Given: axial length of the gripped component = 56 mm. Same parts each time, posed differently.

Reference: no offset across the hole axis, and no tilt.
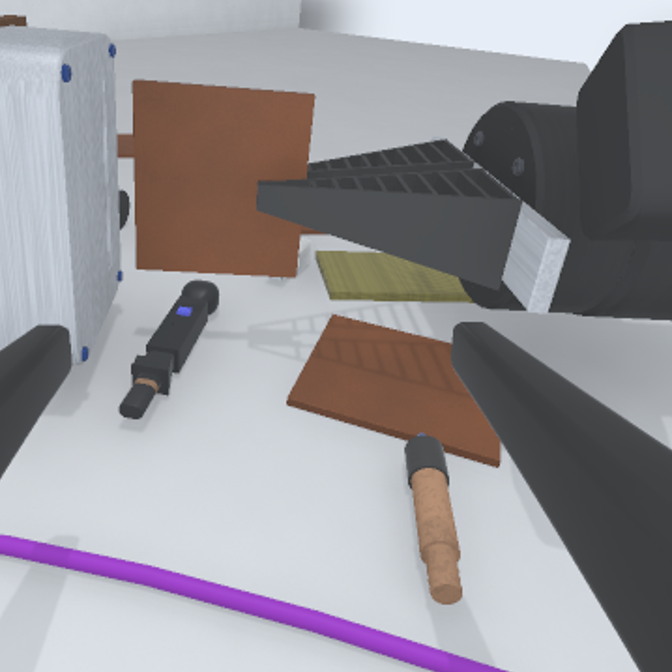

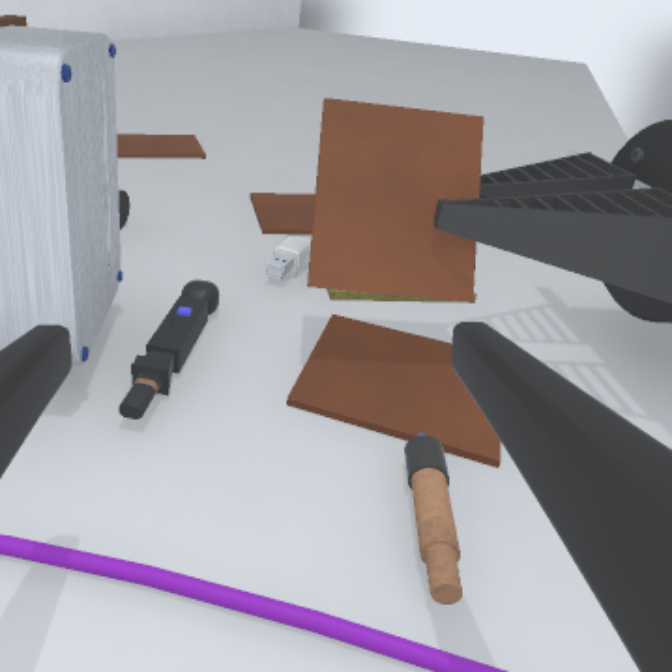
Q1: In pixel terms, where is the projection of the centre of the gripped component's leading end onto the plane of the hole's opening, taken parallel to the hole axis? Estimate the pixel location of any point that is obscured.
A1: (106, 177)
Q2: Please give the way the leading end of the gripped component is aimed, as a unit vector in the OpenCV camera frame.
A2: [-0.99, -0.10, -0.08]

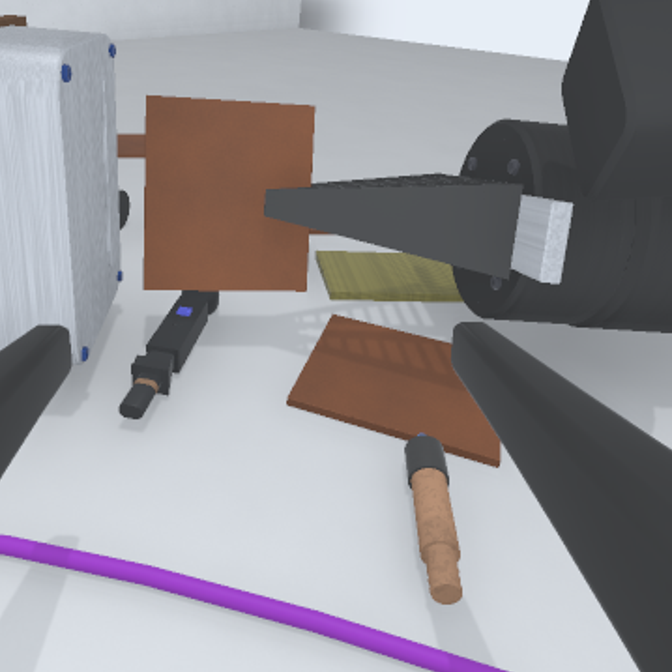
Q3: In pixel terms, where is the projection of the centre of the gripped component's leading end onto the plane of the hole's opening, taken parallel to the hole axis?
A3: (107, 191)
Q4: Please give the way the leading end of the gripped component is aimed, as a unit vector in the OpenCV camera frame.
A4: [-0.99, -0.02, -0.16]

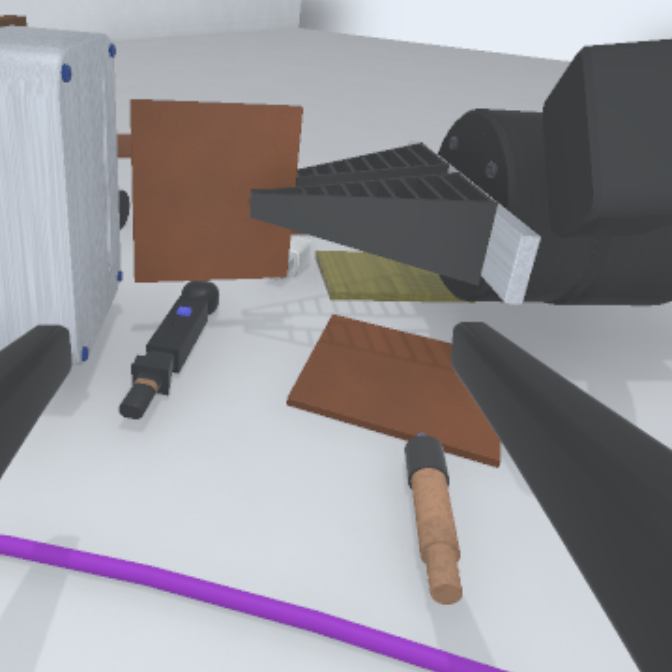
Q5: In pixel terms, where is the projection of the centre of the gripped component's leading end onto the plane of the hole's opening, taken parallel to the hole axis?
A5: (108, 194)
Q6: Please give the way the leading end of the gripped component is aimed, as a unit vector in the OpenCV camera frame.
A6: [-0.97, 0.02, -0.25]

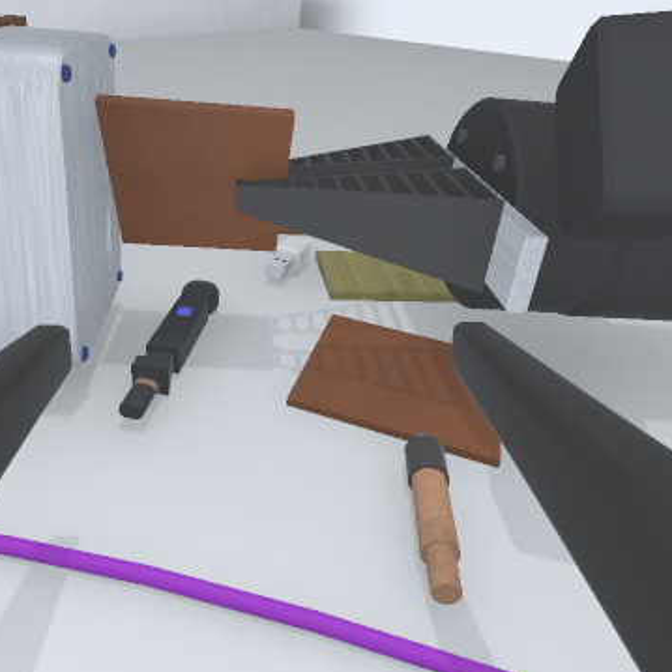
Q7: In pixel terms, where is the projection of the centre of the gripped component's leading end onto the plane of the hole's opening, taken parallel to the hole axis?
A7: (104, 177)
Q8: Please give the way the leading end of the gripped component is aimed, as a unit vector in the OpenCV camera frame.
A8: [-0.99, -0.06, -0.09]

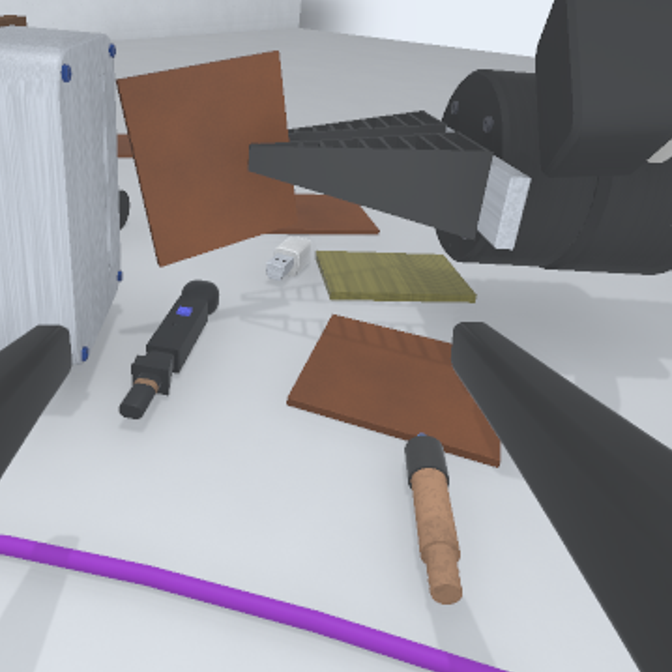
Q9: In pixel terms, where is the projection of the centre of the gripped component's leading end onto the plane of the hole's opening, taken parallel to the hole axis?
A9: (106, 177)
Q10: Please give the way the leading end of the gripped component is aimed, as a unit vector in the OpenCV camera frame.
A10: [-0.87, 0.29, -0.40]

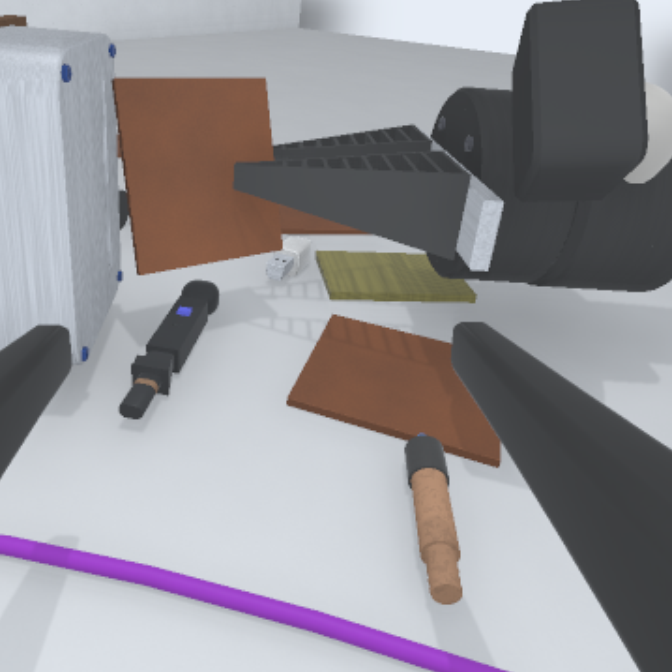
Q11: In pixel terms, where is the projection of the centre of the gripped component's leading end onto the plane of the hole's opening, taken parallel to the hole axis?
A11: (106, 177)
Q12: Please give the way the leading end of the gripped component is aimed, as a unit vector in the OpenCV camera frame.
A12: [-0.85, 0.15, -0.51]

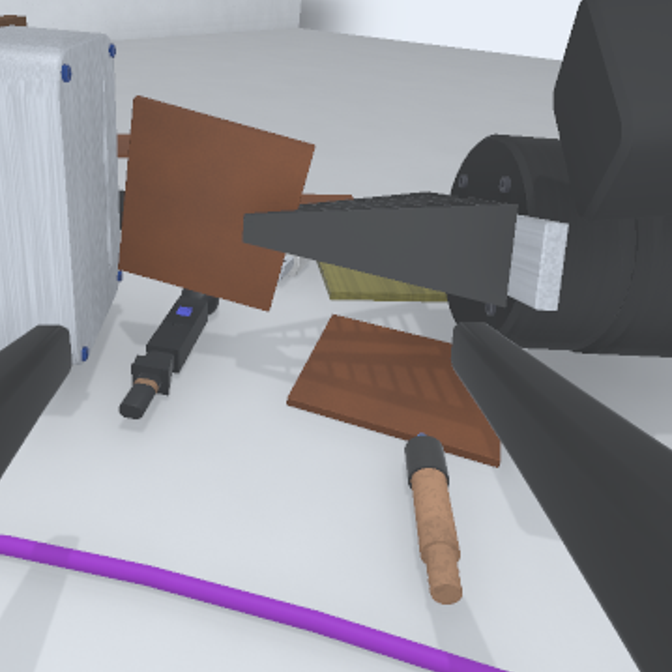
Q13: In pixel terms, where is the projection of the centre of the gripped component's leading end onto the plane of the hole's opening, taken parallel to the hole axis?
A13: (106, 188)
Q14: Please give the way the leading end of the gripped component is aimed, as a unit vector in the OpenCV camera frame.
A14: [-0.96, -0.27, 0.00]
